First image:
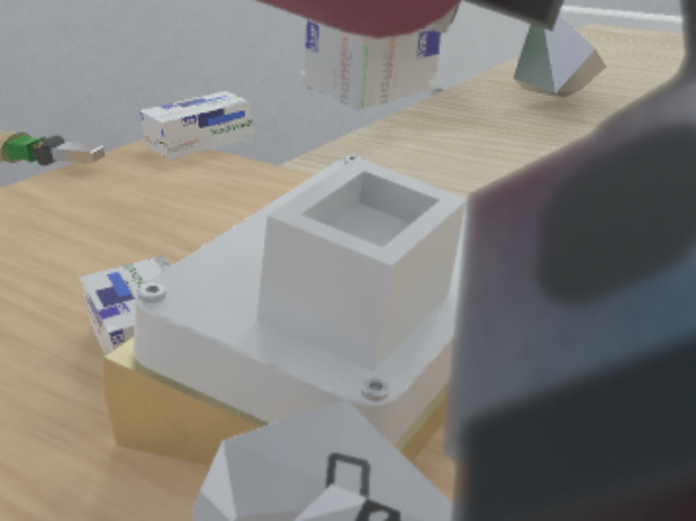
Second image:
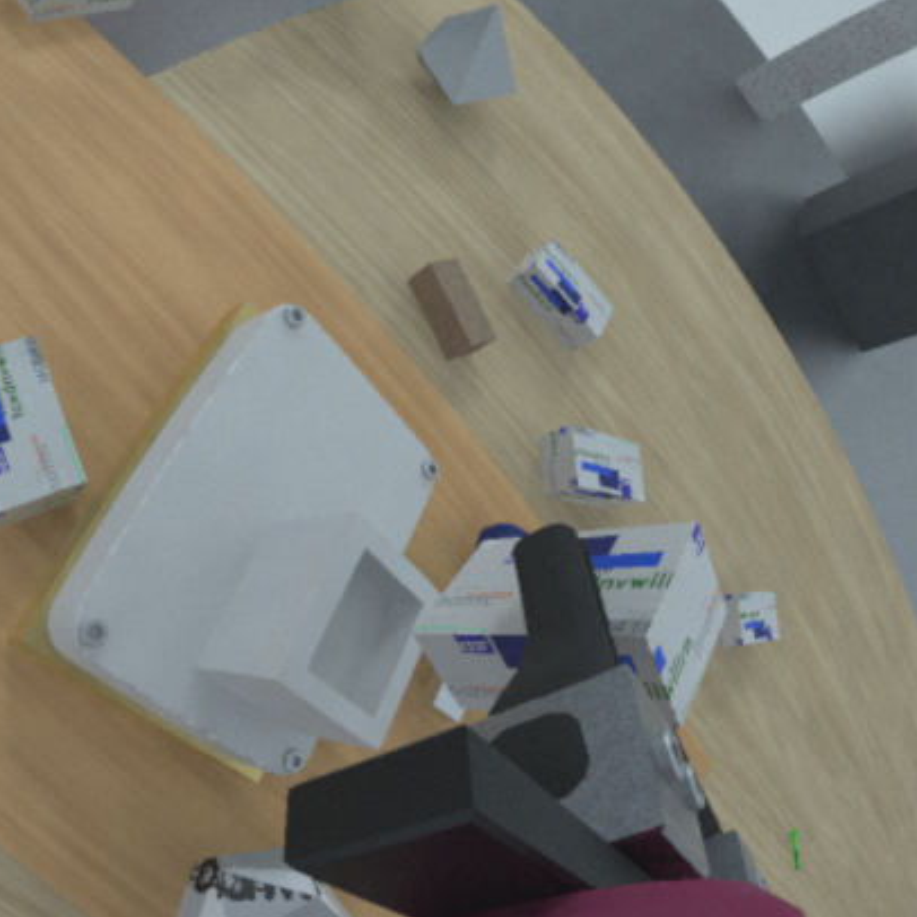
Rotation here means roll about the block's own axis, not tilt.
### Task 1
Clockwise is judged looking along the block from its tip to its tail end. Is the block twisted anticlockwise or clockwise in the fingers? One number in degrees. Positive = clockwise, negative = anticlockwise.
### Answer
-16.3

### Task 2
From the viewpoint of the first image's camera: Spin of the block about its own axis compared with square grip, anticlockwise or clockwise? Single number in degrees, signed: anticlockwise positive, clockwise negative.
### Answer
-16.3

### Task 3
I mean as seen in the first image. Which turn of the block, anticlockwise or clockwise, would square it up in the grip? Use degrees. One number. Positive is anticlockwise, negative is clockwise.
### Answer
16.3

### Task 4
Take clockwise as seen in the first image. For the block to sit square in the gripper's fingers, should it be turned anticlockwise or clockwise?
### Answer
Anticlockwise
